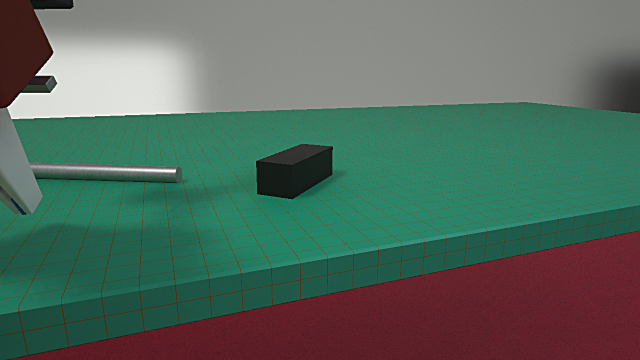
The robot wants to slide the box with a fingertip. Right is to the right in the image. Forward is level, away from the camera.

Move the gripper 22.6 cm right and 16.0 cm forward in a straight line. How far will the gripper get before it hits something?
About 17.5 cm
